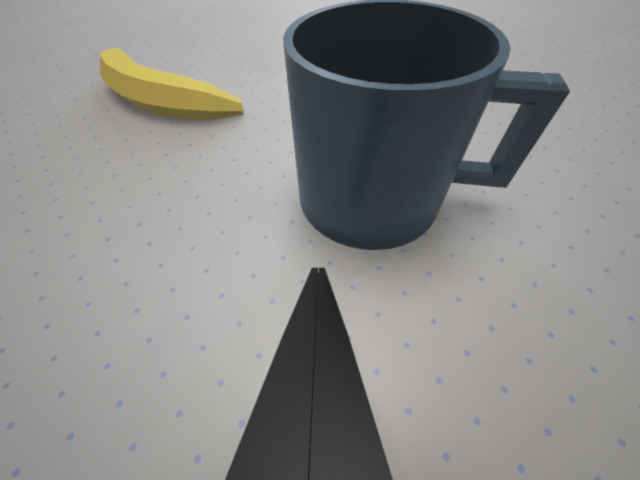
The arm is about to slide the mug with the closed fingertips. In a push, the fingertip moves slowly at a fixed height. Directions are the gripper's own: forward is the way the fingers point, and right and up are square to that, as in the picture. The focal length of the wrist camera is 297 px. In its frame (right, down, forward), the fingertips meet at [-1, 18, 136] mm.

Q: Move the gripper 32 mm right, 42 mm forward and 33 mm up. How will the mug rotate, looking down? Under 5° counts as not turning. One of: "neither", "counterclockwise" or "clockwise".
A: neither
